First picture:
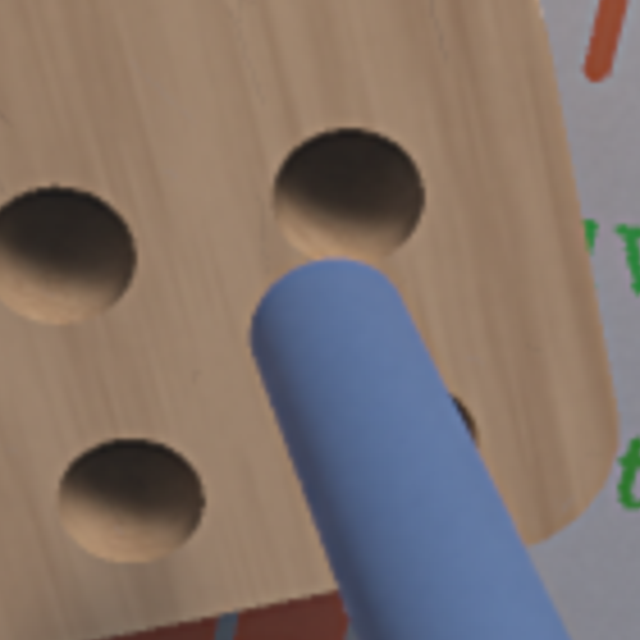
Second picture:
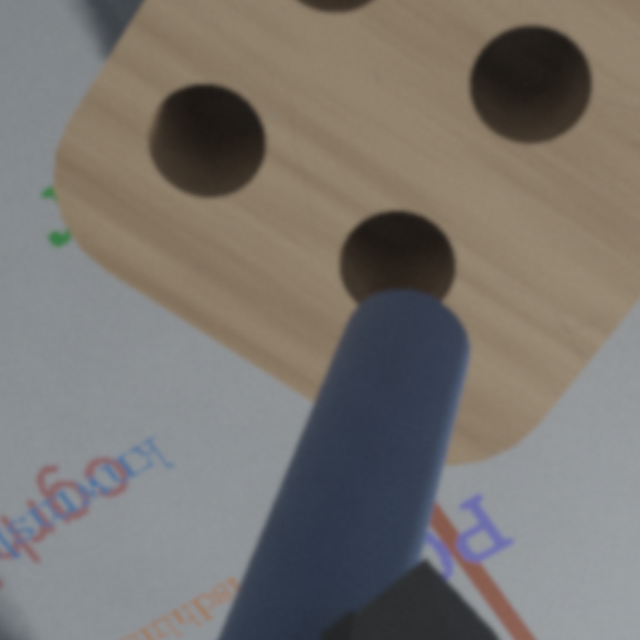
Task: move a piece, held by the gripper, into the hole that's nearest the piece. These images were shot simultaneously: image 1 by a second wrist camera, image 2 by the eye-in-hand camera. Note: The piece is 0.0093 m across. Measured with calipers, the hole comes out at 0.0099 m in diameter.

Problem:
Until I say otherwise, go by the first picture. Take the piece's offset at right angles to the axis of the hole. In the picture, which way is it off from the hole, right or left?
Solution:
left
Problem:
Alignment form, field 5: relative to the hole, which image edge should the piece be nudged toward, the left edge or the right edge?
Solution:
Right edge
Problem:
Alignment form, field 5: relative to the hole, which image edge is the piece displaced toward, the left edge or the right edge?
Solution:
Left edge
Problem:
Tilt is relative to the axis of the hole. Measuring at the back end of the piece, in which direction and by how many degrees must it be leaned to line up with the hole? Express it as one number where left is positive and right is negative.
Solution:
+10°
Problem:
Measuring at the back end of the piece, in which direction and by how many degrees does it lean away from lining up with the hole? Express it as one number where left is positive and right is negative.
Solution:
-10°
